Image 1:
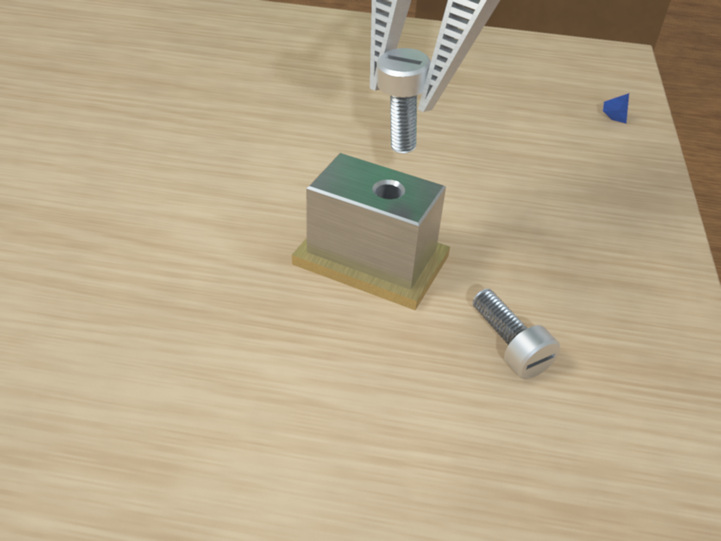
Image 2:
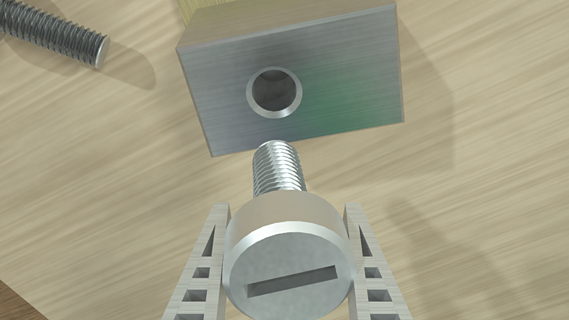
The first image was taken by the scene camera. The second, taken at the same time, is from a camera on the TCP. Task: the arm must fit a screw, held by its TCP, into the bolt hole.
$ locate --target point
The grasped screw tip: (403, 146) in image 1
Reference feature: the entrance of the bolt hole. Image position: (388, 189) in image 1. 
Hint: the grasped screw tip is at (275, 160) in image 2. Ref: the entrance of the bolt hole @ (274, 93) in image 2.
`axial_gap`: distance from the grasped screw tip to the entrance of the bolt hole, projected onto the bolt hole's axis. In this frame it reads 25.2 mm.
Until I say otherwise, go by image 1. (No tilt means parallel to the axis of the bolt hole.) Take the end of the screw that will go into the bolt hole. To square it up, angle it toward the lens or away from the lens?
Toward the lens

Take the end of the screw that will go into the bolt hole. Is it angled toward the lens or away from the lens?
Away from the lens

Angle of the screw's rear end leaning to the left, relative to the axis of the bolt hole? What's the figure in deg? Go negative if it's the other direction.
5

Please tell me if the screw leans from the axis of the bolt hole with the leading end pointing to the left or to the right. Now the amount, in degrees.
Right, 5°

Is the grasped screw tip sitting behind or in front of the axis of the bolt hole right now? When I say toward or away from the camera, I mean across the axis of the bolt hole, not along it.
Behind
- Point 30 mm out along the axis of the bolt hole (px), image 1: (392, 148)
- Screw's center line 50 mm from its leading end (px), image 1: (403, 73)
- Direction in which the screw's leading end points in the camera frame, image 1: [0.04, 0.71, 0.70]
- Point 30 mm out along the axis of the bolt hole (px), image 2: (274, 133)
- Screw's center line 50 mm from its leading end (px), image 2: (287, 257)
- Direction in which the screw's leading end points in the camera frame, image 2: [-0.08, -0.46, 0.88]
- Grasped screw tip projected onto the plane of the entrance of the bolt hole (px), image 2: (275, 124)
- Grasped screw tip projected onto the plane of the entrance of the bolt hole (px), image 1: (400, 180)
